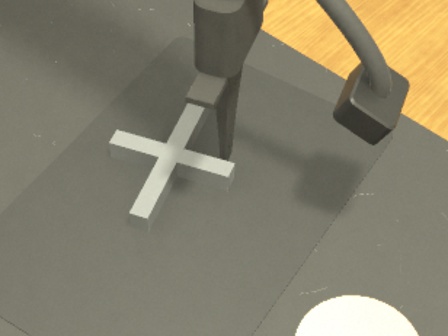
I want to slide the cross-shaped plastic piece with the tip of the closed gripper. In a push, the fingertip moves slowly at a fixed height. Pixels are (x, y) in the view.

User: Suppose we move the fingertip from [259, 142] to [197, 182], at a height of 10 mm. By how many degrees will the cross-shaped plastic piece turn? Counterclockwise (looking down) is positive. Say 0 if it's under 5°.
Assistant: -27
